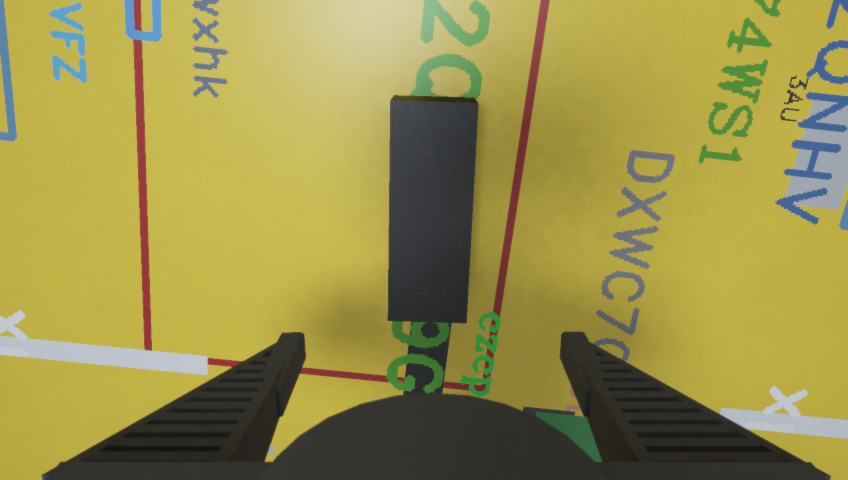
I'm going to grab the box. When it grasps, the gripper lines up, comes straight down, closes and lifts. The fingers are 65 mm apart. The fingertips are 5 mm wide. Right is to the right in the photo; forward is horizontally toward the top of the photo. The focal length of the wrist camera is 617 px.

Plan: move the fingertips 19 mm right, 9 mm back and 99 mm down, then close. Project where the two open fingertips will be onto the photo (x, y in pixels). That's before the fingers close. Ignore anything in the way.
[400, 252] and [557, 252]

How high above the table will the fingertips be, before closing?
5 mm

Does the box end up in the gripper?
No.
